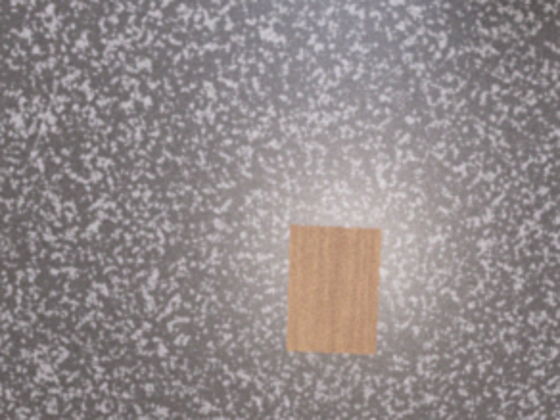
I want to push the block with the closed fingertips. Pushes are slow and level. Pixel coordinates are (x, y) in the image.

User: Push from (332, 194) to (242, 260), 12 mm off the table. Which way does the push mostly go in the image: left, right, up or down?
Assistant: left

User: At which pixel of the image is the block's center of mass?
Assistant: (334, 288)

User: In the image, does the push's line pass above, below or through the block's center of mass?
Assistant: Above it

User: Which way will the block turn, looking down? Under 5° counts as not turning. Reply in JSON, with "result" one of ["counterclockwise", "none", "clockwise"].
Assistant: {"result": "counterclockwise"}
